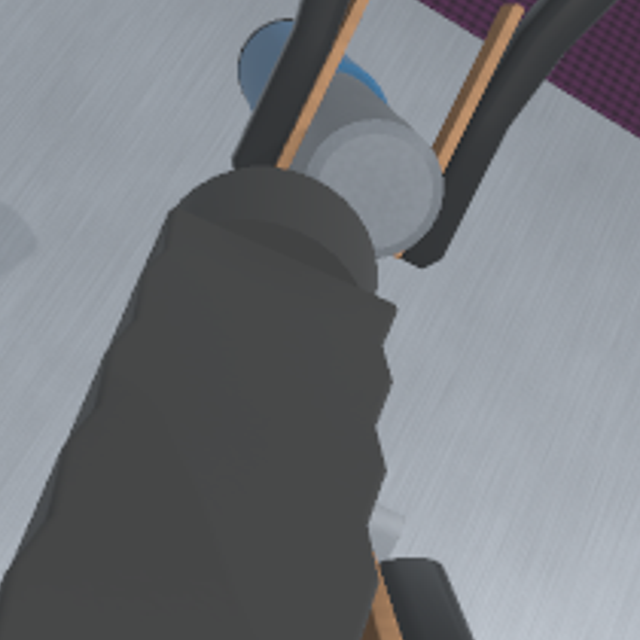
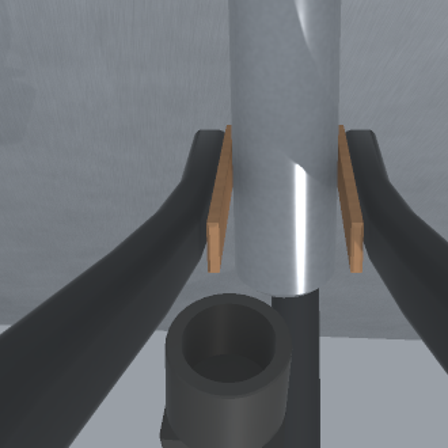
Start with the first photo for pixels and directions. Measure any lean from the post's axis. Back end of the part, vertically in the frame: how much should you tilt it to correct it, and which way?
8°, up
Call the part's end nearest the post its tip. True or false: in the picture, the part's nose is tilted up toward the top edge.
True
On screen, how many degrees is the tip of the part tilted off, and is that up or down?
8°, up
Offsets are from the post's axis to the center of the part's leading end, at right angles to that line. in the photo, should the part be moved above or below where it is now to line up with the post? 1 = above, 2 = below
1
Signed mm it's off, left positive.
12.3 mm
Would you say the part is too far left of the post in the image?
Yes
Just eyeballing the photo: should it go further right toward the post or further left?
It should go further right.
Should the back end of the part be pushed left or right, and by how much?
Right, 8°
